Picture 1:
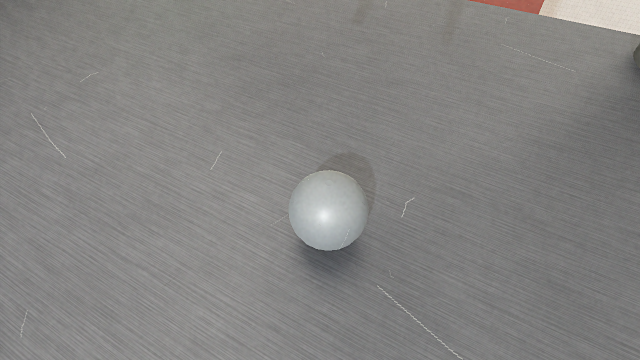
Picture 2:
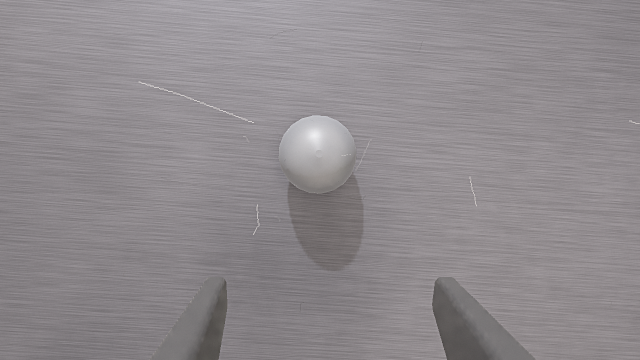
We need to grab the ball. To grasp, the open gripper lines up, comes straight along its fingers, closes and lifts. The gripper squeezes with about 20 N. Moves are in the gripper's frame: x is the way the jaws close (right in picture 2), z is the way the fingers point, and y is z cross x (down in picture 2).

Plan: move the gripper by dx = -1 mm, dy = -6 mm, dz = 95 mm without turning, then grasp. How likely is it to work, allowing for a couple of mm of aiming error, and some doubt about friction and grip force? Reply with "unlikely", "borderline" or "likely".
likely
